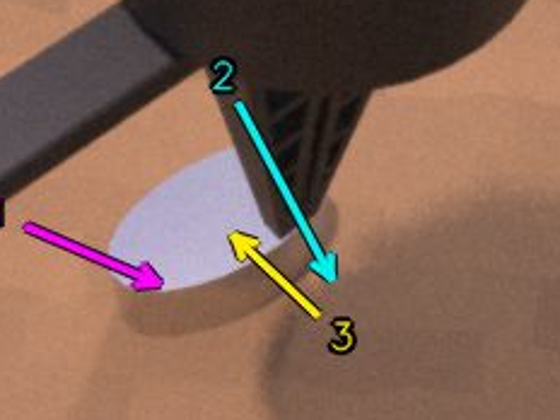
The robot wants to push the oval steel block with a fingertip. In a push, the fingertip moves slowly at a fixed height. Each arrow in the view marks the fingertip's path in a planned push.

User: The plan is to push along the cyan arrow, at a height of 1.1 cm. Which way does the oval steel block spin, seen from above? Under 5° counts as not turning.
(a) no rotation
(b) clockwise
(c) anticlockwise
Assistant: b
